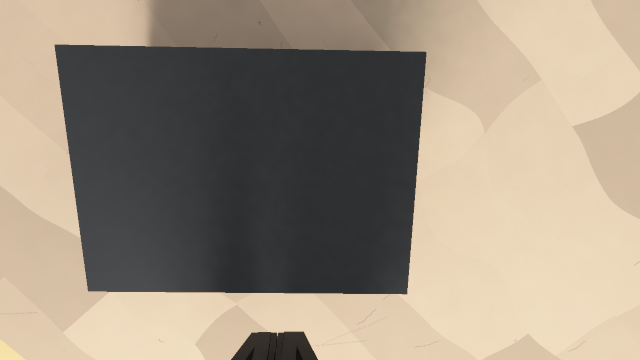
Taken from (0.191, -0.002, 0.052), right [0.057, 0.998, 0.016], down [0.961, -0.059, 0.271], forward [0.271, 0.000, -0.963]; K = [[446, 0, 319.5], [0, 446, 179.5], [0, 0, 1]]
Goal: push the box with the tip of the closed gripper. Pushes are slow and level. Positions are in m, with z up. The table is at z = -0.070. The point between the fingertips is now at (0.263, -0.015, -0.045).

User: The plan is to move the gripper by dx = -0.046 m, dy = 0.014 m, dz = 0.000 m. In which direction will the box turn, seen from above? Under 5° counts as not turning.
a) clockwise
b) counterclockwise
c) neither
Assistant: b

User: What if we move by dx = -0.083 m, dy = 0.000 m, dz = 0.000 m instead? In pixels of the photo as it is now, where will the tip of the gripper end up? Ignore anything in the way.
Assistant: (244, 1)
